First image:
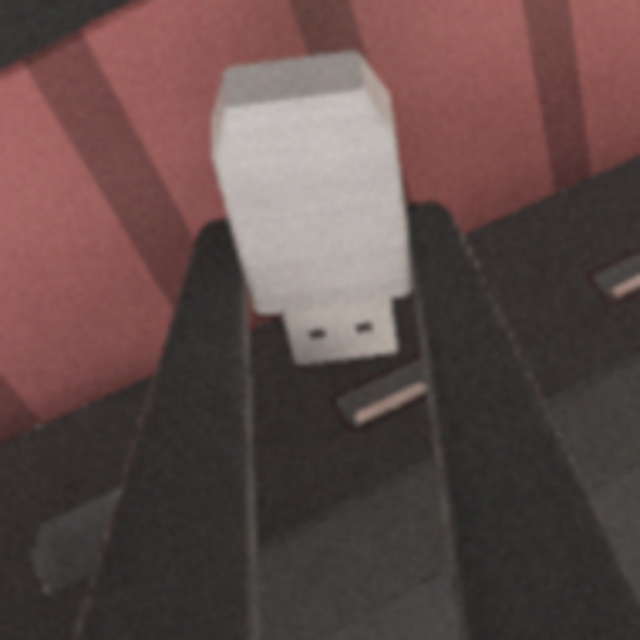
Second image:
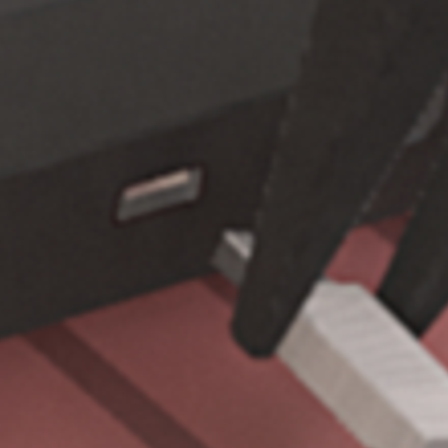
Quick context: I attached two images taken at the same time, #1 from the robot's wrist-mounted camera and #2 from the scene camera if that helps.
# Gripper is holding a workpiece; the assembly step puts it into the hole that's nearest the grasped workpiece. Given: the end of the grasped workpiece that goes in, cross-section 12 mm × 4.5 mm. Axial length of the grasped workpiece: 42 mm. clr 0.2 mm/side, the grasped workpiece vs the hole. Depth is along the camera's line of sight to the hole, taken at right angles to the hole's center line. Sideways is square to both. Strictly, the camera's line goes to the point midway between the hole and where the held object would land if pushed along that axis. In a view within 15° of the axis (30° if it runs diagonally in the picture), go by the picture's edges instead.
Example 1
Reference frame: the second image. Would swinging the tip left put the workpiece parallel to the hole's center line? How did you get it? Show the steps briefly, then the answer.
Tip at (249, 248)
30 mm back along its center line: (391, 392)
If it were straight, that would be at (380, 396)
The difference has a component of 10.5 px right
At about 8.05 px/mm, that's 10.5 / 8.05 = 1.3 mm
Its back end leans asin(1.3 / 30) = 2° that way, so its tip points left
Answer: no
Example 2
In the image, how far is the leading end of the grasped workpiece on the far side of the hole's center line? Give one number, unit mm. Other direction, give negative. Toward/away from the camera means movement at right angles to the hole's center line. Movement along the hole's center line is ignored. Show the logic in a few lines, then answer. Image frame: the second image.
The second image: tip at (249, 248), hole at (159, 194)
The first image: tip at (345, 343), hole at (387, 392)
Let g be the gap along the axis, d the offset away from the second image's camera, and s the offset to the right in the second image
s ≈ 4.1 mm
In the second image it looks 12.9 mm out along the axis: 0.8 g + 0.6 d = 12.9
In the first image it looks -4.5 mm across the axis (right is positive): -0.89 d - 0.45 s = -4.5
Solving: g = 13.9 mm, d = 3.0 mm
Answer: +3.0
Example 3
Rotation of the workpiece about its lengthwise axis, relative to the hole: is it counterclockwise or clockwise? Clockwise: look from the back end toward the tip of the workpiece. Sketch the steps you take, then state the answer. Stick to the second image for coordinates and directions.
Across its tip, its midline runs from (241, 262) to (257, 234)
Matched to the hole, that would run from (246, 261) to (251, 235)
So it's rolled about 24° clockwise
Answer: clockwise
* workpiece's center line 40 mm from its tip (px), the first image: (296, 97)
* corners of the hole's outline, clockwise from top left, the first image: (335, 399), (421, 358), (440, 385), (353, 428)
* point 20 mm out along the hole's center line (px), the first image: (380, 292)
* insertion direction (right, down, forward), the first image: [0.03, 0.69, 0.72]
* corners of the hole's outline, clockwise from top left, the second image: (122, 191), (201, 167), (196, 196), (116, 220)
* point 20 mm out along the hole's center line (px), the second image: (242, 289)
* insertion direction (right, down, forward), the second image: [-0.52, -0.50, 0.70]
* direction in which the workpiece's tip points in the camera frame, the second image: [-0.56, -0.49, 0.67]
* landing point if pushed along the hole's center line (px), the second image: (191, 183)
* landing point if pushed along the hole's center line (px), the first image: (352, 410)
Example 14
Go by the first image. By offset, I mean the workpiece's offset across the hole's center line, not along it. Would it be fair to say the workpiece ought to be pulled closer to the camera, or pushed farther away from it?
pushed
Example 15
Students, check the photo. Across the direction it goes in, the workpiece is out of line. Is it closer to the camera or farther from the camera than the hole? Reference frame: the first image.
Closer
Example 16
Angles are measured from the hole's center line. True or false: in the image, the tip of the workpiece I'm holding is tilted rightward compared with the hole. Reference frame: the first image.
True
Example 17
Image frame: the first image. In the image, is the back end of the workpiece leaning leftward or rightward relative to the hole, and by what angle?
Leftward, 3°
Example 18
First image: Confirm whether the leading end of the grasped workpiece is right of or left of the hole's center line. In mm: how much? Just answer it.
left, 4.6 mm
